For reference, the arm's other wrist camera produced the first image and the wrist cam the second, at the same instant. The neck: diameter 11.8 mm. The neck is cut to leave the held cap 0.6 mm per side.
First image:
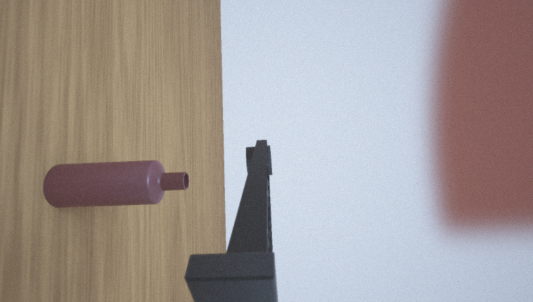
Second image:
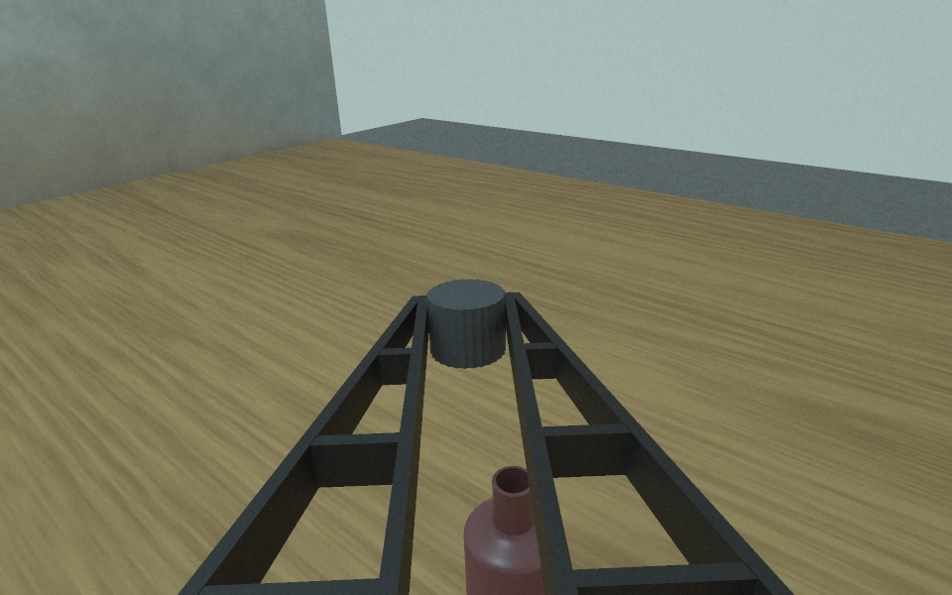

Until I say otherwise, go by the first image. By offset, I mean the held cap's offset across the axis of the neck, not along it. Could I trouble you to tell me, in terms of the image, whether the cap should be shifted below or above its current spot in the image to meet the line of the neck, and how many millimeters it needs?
Below, 10 mm
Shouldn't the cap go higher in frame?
No
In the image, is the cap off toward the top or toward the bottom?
Top
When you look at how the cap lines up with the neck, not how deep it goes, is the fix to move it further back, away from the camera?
Yes
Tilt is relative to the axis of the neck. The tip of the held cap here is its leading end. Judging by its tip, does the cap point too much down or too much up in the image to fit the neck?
down
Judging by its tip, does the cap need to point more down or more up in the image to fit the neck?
up
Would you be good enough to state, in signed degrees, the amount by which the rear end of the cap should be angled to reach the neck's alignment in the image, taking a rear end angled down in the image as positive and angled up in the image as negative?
+2.0°
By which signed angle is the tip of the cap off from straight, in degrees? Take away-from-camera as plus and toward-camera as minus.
-2.2°
